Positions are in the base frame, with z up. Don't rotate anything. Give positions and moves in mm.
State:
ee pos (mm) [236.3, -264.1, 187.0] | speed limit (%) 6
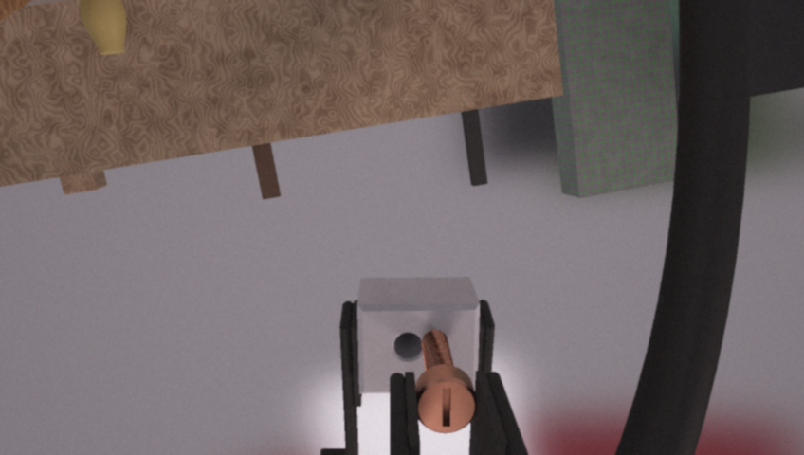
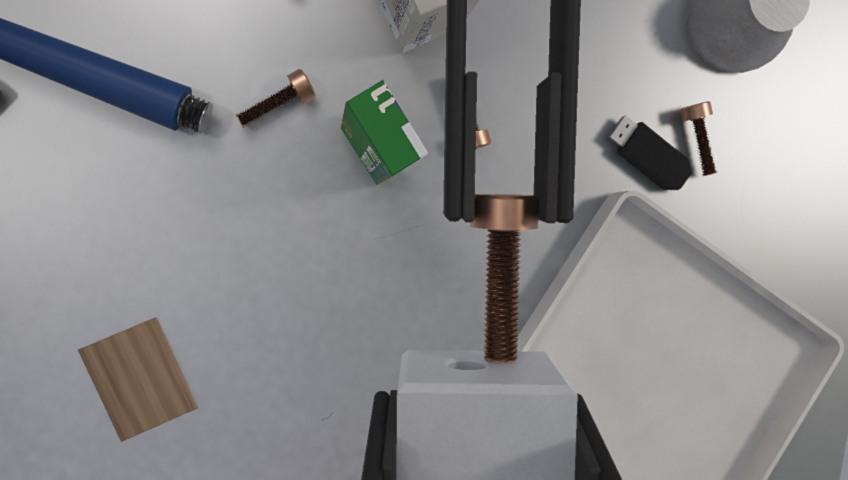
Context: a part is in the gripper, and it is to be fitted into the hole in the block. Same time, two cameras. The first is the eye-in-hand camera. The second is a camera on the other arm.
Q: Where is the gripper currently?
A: [236.3, -264.1, 187.0]
